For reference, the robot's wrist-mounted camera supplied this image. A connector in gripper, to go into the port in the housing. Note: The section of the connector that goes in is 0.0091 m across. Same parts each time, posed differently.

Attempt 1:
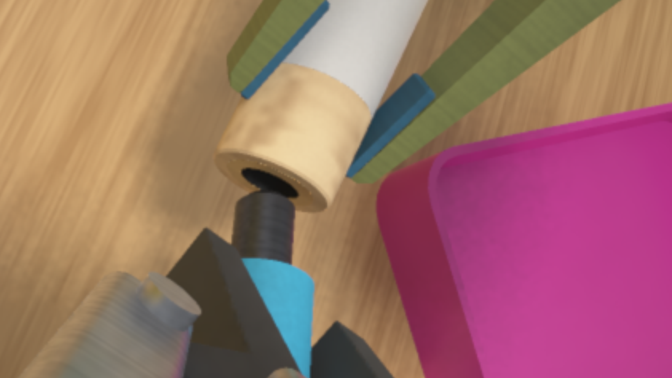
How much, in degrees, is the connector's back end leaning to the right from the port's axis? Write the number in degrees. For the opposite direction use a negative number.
17
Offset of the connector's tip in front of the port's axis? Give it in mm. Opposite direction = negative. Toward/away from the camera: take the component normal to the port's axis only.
1.2
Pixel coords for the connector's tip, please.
(265, 201)
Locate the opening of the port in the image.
(269, 183)
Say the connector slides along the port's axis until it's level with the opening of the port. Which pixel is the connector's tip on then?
(274, 182)
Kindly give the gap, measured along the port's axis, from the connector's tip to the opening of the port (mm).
3.2

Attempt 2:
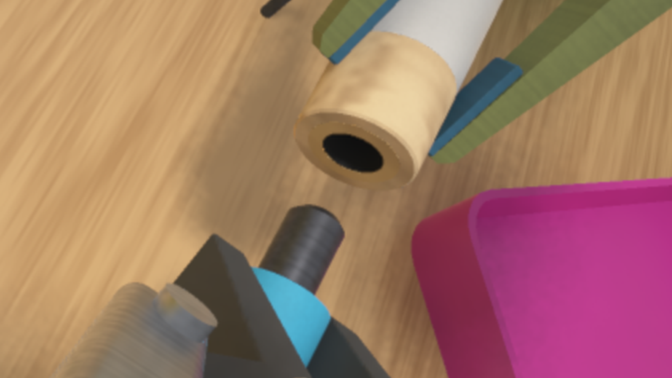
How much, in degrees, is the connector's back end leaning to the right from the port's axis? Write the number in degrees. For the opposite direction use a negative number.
0
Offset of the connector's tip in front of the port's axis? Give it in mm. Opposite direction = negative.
0.0
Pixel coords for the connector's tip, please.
(319, 216)
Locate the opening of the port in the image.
(352, 153)
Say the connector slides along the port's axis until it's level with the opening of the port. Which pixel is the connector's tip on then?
(352, 153)
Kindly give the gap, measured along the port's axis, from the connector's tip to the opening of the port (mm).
11.9

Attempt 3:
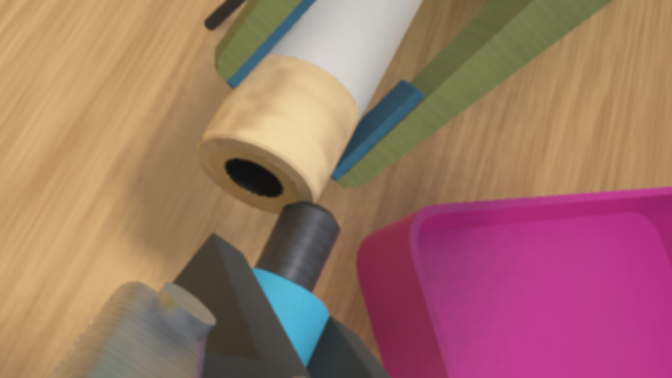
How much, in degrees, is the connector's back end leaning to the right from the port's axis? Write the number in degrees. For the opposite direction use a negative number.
2
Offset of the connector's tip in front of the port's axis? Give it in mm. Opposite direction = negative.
-0.7
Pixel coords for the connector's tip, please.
(314, 213)
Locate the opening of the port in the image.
(253, 178)
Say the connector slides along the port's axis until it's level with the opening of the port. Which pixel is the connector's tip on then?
(315, 211)
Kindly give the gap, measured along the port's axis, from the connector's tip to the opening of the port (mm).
0.3

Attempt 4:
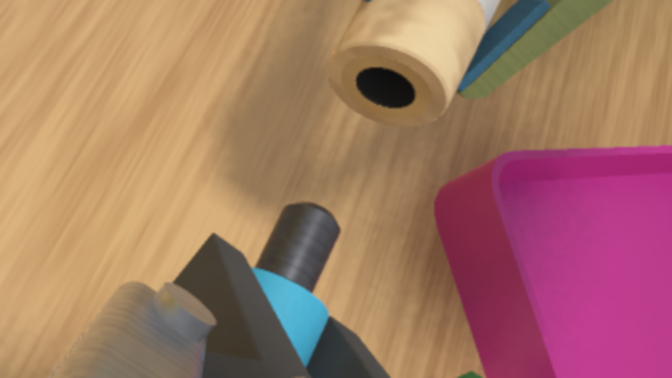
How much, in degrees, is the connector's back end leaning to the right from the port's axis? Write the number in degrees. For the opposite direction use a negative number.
2
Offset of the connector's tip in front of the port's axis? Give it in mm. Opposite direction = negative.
1.7
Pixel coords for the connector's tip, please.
(314, 213)
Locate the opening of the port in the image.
(385, 88)
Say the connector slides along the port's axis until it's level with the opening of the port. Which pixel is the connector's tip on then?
(384, 80)
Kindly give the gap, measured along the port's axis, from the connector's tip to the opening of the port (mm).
25.5

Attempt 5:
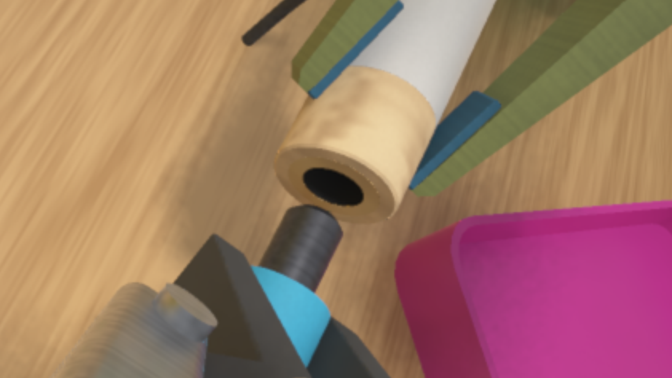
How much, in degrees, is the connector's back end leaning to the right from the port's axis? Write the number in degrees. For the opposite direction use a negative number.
0
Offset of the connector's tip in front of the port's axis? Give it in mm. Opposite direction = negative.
0.0
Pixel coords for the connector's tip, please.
(317, 217)
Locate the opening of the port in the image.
(332, 187)
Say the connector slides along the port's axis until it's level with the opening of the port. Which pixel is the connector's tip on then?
(332, 187)
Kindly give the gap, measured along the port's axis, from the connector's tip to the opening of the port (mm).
5.6

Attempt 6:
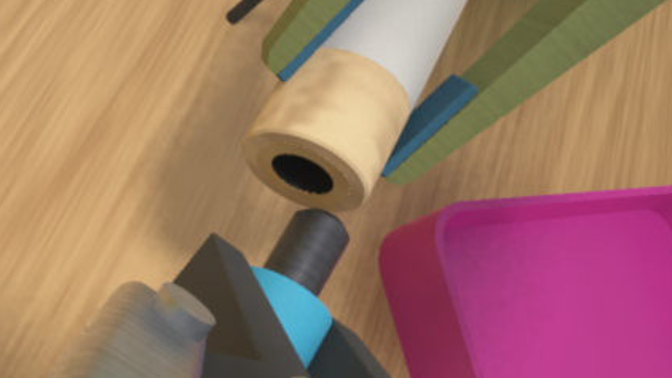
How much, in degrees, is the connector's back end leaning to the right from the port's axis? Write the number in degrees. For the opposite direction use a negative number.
-3
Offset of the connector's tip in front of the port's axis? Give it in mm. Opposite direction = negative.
-4.2
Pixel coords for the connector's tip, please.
(325, 221)
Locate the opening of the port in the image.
(302, 174)
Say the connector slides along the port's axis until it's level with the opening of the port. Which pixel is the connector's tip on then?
(333, 204)
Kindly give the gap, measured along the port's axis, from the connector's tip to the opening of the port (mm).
3.1

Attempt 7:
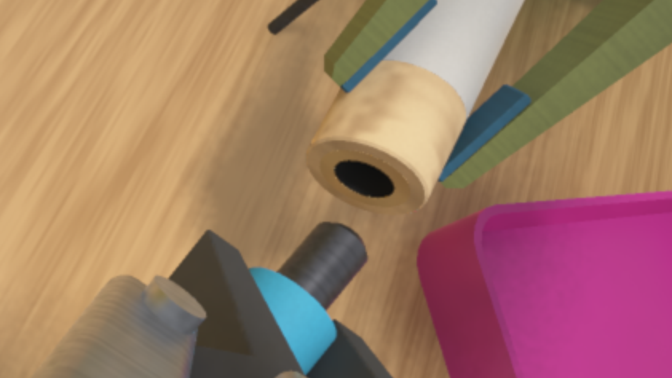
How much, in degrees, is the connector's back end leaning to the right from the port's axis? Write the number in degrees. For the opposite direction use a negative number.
-12
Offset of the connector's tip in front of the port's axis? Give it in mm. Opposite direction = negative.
1.9
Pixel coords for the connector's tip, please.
(346, 237)
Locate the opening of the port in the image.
(363, 179)
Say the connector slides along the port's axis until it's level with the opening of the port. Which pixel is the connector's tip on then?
(376, 177)
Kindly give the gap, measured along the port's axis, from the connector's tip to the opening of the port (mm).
11.1

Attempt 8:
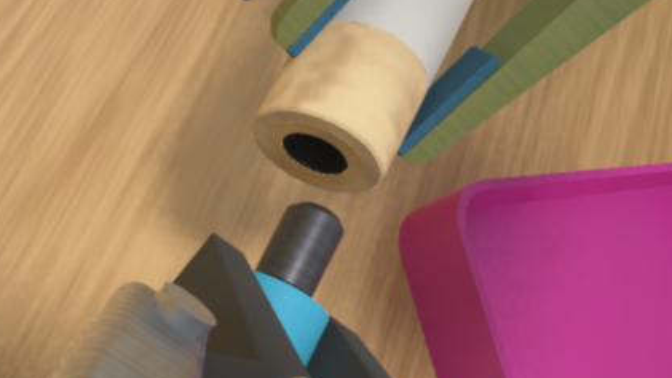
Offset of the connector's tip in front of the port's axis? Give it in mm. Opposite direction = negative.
-7.1
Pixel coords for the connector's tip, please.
(318, 213)
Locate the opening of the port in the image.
(314, 154)
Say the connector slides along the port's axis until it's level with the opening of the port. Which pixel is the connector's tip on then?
(331, 187)
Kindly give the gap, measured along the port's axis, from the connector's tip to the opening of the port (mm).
4.5
